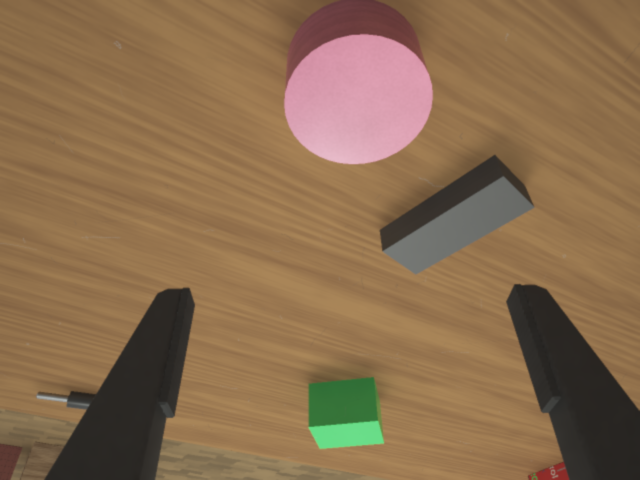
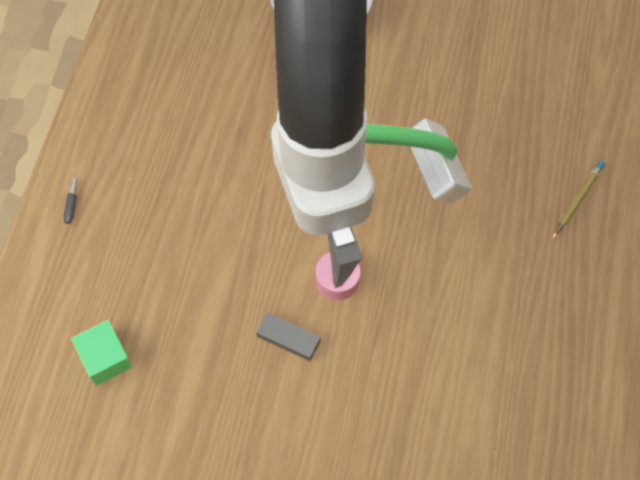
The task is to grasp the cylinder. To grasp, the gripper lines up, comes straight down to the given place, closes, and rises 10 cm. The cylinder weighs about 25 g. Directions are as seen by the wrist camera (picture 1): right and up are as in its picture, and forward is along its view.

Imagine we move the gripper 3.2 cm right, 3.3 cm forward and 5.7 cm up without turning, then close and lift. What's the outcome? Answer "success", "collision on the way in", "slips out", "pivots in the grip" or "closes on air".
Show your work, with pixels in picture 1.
Open fingertips: (332, 83) and (575, 82)
Their height above the table: 1.1 cm
Way in: a finger hits the cylinder at (328, 111).
Answer: collision on the way in
